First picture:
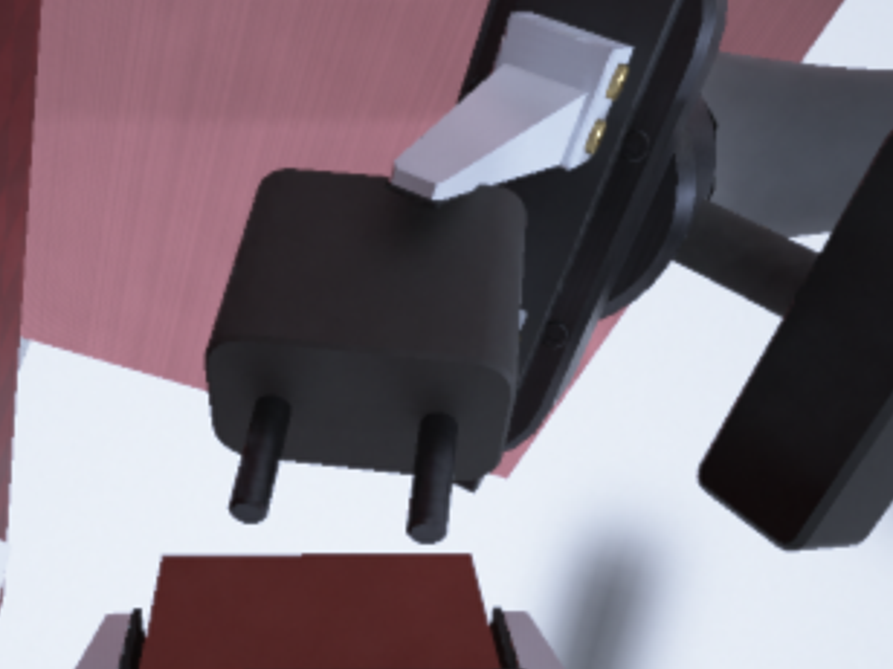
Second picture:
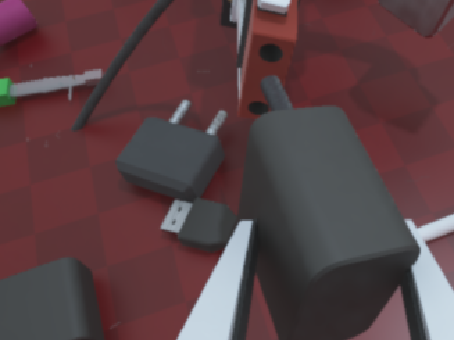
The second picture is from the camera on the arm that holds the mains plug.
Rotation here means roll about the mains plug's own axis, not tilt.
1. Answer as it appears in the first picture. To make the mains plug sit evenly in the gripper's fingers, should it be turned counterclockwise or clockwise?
clockwise
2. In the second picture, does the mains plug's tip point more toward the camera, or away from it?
away
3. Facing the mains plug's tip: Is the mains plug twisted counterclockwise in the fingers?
yes
